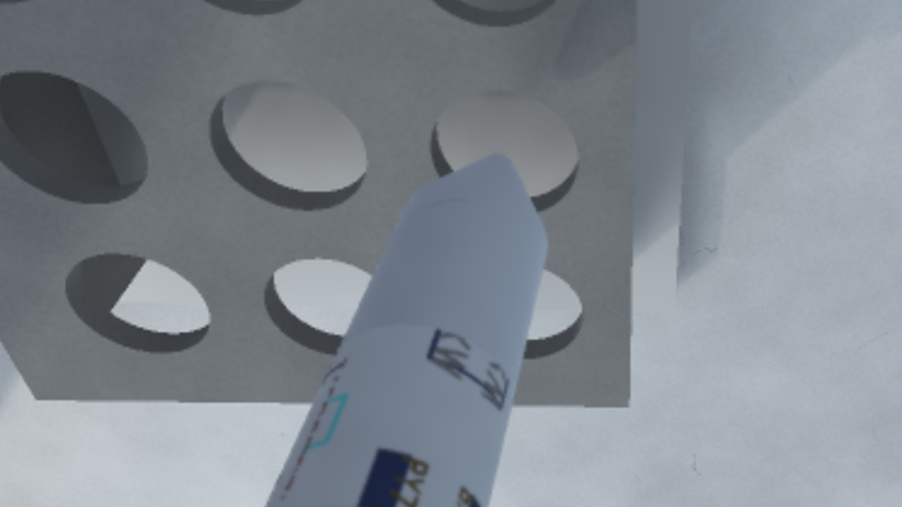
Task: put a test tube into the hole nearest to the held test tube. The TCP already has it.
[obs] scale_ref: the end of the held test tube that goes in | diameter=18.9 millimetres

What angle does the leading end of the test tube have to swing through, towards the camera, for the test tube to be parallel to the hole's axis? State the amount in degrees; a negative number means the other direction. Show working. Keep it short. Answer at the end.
If it were straight, the test tube would be seen about 33° from end-on
It's seen about 34° from end-on
Its tail end leans 34 - 33 = 1° further from the camera, so its leading end points nearer to the camera
Answer: -1

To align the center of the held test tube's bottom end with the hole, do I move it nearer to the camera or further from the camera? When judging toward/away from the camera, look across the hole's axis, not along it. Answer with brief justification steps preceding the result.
Leading end at (498, 168), hole at (505, 156)
Gap along the axis ≈ 8.6 mm
Pushed straight in, it lands at (505, 137)
Its miss has a component of 18.5 px nearer to the camera
Scale that way ≈ 5.58 px/mm
Offset = 18.5 / 5.58 = 3.3 mm
Answer: further

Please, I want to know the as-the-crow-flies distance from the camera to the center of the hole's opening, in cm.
14.3 cm
